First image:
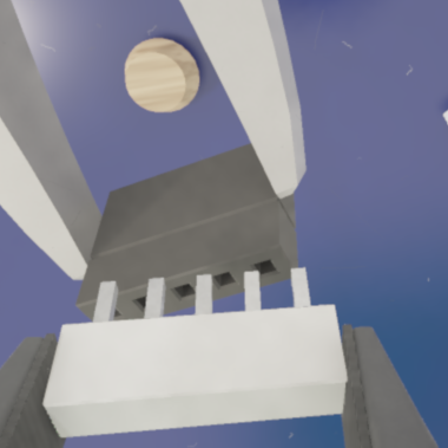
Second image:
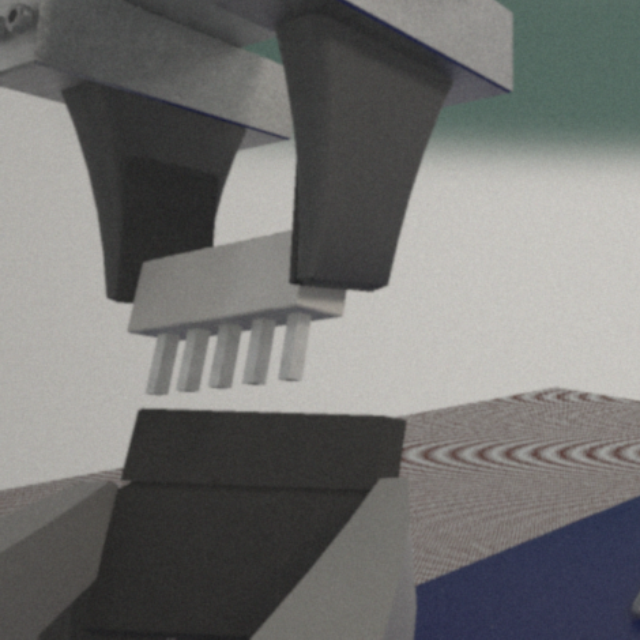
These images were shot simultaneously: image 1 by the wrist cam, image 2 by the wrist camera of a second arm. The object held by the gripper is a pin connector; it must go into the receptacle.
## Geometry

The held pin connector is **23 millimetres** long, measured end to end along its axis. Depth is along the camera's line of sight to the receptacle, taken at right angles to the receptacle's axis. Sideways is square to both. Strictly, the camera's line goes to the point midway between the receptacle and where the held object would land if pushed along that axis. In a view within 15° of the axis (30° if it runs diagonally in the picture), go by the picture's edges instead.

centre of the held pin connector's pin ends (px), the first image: (204, 279)
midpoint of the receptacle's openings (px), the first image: (185, 292)
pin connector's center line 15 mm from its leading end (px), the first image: (202, 357)
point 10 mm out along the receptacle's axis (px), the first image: (179, 339)
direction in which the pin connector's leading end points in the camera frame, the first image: [-0.09, -0.63, 0.77]
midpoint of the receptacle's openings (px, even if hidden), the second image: (276, 413)
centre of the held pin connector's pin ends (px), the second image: (219, 387)
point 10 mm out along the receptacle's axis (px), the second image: (287, 354)
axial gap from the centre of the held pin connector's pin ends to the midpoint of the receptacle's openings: 3.5 mm
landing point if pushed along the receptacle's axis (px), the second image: (214, 409)
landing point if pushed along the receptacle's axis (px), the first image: (206, 263)

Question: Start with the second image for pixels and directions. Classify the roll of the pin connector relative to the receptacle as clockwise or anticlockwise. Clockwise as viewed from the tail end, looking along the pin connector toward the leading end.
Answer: clockwise

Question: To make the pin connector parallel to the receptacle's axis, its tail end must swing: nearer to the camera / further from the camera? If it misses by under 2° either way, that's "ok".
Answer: nearer

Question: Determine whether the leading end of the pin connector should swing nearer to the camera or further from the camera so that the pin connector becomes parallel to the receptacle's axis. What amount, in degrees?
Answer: 2.4° further

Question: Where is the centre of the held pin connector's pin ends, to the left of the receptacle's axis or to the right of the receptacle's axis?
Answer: left

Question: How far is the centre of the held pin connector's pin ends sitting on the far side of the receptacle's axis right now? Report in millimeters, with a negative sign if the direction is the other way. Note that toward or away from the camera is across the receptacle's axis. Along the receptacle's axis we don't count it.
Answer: -0.9

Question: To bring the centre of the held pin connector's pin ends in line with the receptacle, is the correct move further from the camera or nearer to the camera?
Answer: further

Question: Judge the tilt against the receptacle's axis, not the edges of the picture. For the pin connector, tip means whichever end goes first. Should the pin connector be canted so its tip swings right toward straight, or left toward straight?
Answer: Left
